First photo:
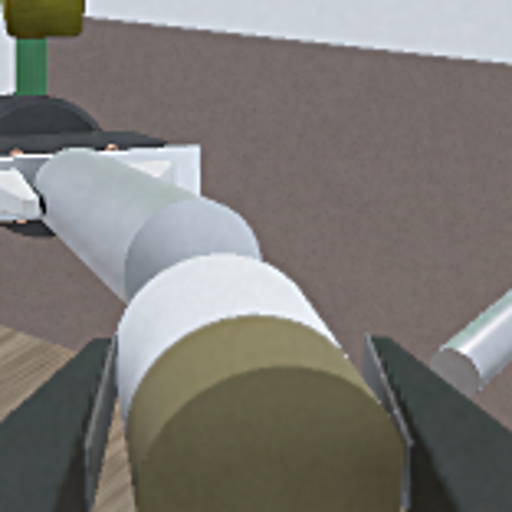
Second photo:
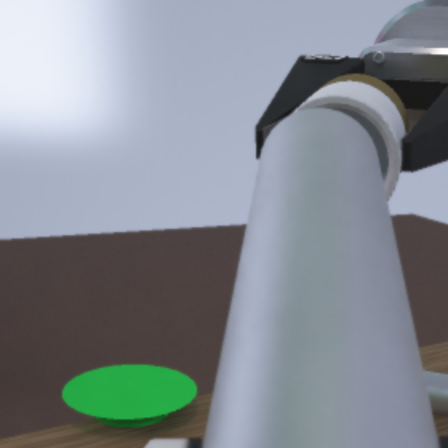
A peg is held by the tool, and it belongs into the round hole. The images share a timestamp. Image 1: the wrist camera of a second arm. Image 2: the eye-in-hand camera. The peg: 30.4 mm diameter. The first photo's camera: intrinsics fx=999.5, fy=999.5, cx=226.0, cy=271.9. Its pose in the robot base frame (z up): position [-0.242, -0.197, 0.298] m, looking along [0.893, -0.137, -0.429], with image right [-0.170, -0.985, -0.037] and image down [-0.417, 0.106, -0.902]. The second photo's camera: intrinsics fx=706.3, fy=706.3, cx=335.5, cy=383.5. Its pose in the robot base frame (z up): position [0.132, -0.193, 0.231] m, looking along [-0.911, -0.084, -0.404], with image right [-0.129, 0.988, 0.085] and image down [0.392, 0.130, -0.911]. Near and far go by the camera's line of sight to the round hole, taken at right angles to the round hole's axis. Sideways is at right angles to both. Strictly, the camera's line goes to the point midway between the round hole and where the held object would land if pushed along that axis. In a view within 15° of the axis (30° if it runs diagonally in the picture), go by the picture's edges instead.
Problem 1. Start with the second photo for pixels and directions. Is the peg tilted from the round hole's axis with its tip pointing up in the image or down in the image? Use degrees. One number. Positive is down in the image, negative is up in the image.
-6
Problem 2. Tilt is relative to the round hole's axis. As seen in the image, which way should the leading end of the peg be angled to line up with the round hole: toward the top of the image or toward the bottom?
bottom
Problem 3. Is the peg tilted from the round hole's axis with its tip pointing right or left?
Left
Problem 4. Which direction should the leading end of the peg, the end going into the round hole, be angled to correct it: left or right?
right
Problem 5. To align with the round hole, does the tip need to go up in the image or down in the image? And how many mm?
Down, 6 mm
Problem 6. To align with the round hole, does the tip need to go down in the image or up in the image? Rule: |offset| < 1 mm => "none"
Down
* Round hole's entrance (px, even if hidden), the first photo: (217, 352)
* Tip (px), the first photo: (194, 270)
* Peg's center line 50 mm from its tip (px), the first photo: (138, 233)
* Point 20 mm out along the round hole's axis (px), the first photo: (201, 314)
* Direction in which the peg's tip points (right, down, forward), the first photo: [0.32, 0.20, -0.93]
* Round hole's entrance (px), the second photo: (336, 163)
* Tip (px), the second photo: (319, 169)
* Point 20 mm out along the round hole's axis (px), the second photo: (326, 180)
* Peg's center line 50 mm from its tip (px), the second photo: (319, 257)
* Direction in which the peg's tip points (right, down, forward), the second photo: [-0.02, -0.59, 0.81]
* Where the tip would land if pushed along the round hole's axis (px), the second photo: (336, 144)
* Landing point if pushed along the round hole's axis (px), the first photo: (217, 324)
